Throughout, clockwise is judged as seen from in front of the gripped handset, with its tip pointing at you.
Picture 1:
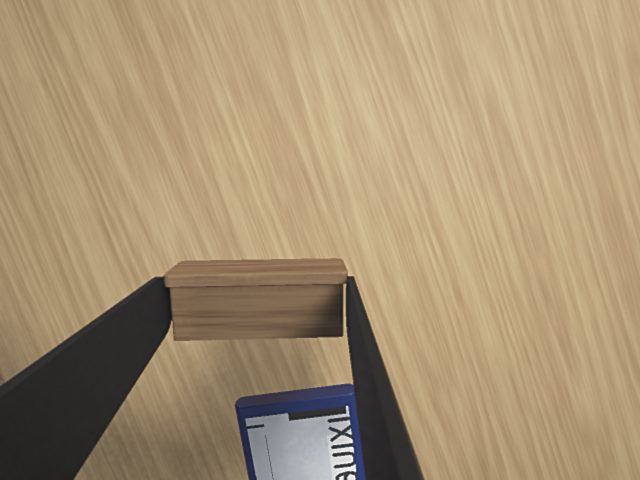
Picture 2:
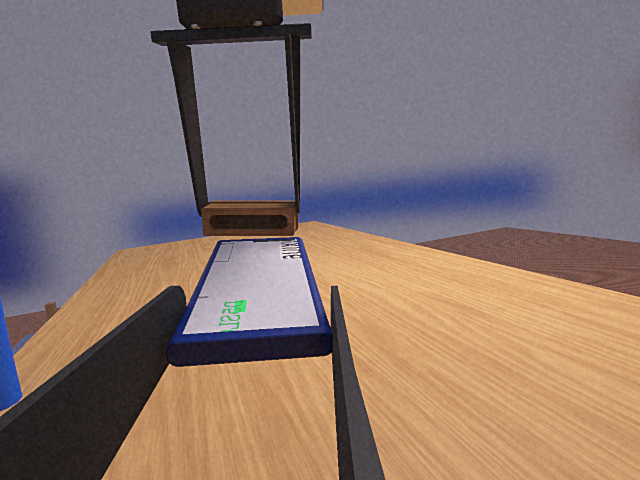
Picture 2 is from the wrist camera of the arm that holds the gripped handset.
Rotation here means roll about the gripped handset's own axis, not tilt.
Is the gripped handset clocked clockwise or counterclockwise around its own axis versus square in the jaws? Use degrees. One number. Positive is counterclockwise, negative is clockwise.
-1
